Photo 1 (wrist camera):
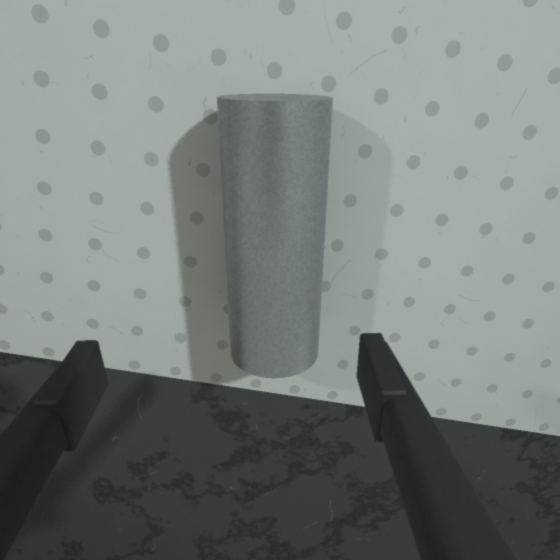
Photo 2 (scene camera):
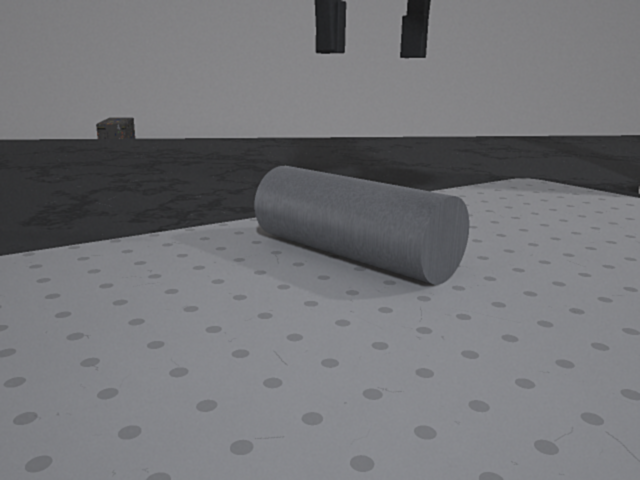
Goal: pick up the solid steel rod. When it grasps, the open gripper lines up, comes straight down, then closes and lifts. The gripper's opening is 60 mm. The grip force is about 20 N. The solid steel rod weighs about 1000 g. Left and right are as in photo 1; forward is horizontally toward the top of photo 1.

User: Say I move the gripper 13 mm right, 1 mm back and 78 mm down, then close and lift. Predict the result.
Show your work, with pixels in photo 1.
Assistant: Open fingertips: [202, 242] and [352, 239]
Their height above the table: 20 mm
Way in: clear.
The fingers overlap it by 20 mm from their tips.
Width at the pads: 39 mm
Once gripped, the pads press on it about 5° from head-on.
Weight: about 1000 g
Center of mass: [274, 240], 1 mm horizontally from the middle of where it's gripped
The pads can hold that.
Answer: It's held firmly, and lifts cleanly.
